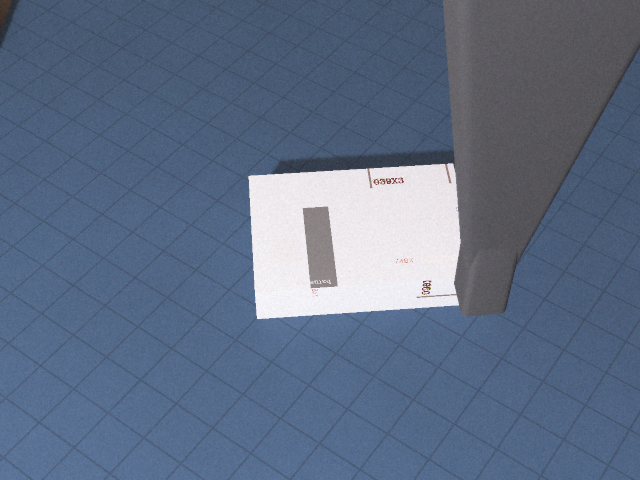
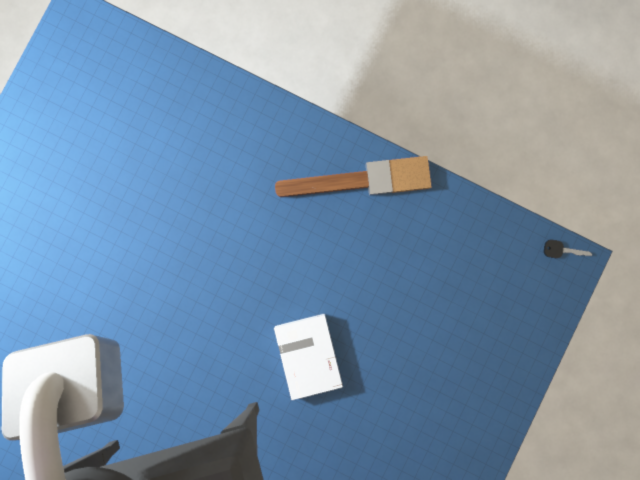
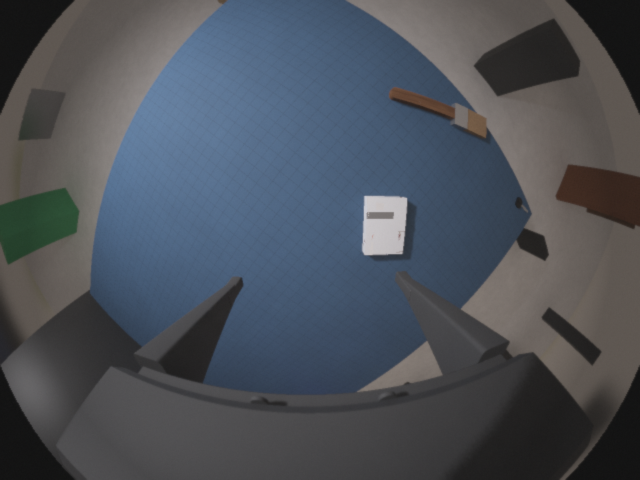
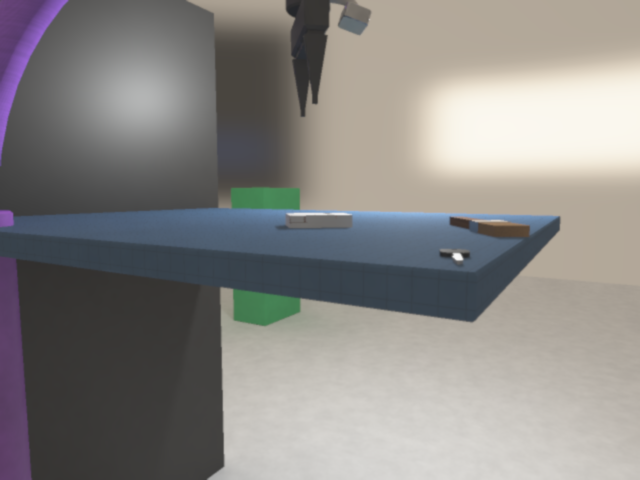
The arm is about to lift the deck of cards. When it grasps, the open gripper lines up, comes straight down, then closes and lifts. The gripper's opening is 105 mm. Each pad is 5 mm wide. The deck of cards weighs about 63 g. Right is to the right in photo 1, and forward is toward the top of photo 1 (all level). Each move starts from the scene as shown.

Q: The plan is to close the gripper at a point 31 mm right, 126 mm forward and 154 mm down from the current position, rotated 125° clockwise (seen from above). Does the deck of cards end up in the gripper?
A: No.

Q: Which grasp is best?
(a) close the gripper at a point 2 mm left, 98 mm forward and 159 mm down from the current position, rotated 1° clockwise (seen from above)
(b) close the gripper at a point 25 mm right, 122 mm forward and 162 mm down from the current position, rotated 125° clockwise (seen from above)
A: (a)

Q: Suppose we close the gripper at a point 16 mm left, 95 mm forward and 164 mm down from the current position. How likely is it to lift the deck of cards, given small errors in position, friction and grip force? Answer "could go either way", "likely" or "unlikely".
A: likely

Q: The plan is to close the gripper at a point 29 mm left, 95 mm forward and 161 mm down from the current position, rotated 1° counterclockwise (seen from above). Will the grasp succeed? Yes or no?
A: Yes
